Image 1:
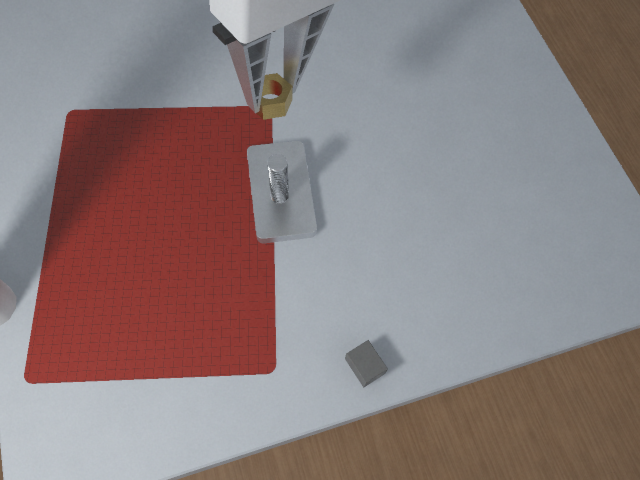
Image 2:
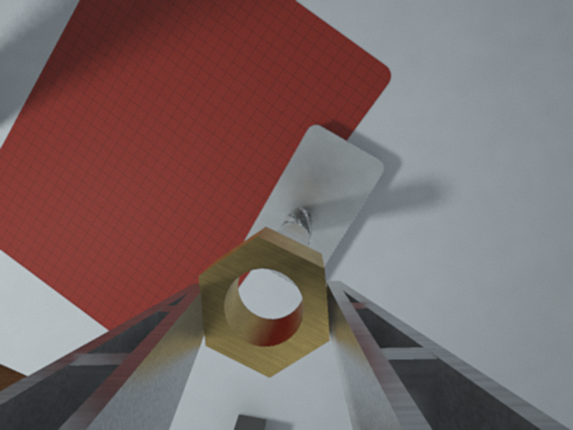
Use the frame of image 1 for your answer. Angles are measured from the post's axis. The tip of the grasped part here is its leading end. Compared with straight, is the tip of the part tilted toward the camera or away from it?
The tip is tilted 3.3° toward the camera.
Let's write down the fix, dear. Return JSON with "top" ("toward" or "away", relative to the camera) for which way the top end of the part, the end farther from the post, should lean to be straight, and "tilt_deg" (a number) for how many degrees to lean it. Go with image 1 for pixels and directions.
{"top": "toward", "tilt_deg": 3.3}
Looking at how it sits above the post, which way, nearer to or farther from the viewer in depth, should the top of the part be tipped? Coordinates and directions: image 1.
Toward the viewer
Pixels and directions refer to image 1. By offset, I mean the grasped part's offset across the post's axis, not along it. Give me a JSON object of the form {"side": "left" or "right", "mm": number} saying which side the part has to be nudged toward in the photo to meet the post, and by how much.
{"side": "right", "mm": 2}
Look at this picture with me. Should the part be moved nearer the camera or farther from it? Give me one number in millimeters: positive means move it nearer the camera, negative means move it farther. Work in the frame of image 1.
+4 mm
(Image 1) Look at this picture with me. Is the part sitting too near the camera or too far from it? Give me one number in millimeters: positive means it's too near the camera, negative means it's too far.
-4 mm
